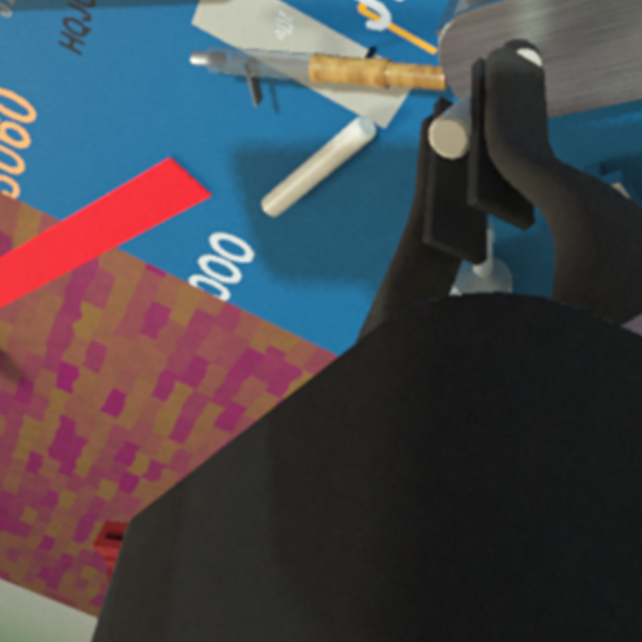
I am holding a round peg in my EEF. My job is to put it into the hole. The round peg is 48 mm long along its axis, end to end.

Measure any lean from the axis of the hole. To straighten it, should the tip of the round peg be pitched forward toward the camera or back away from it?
The tip should be pitched forward toward the camera.
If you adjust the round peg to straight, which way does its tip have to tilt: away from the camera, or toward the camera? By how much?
Toward the camera, 18 degrees
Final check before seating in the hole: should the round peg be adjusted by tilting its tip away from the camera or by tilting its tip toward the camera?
It should be adjusted by tilting its tip 18° toward the camera.
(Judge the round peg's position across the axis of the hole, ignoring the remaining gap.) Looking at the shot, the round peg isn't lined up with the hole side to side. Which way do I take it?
Left
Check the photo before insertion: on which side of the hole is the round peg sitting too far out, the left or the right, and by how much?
The right, 2 mm
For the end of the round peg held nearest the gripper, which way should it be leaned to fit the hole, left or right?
right
